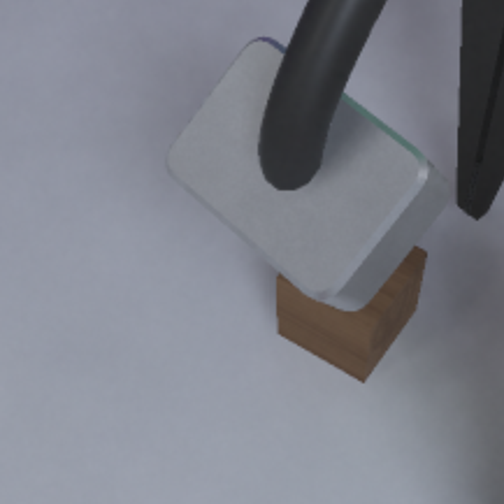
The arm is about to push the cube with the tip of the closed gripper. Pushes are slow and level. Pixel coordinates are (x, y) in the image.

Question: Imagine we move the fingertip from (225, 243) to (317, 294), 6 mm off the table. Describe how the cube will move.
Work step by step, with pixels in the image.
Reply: In the image, it goes mostly right.
The center of mass is at (349, 294). Projected to the push's height, it's at (348, 311).
The push's line passes through the center of mass.
Pushing right, through the center of mass, slides it with almost no turn.
Answer: It slides along with almost no turn.
